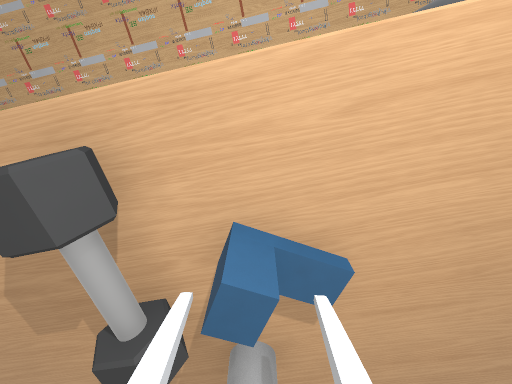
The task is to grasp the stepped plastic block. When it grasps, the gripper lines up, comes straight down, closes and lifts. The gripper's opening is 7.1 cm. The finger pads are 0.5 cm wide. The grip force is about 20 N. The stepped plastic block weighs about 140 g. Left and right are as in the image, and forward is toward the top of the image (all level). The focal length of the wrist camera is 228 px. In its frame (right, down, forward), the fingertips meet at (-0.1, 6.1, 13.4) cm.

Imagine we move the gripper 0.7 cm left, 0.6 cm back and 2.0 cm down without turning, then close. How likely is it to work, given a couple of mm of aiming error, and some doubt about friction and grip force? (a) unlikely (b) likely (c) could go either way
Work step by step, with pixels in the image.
Open fingertips: (192, 278) and (296, 281)
Their height above the table: 4.5 cm
Way in: clear.
The fingers overlap it by 2.3 cm from their tips.
Width at the pads: 3.9 cm
Once gripped, the pads press on it about 20° from head-on.
Weight: about 140 g
Center of mass: (265, 275), 2.1 cm horizontally from the middle of where it's gripped
The pads can hold that.
Answer: b

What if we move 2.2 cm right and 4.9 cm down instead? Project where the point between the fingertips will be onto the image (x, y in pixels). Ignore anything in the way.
(283, 246)
